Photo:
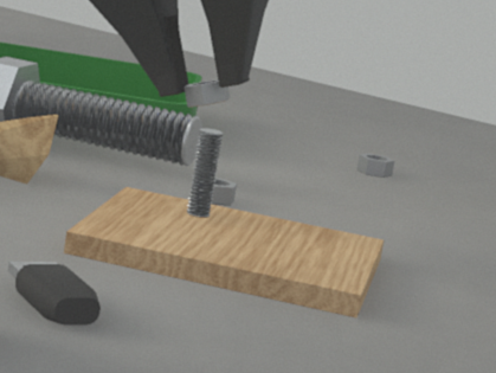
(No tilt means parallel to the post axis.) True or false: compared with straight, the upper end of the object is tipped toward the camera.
False
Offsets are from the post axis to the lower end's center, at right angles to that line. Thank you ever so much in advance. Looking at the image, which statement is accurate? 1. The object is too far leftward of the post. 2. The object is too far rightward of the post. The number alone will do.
1
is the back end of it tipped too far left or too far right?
left
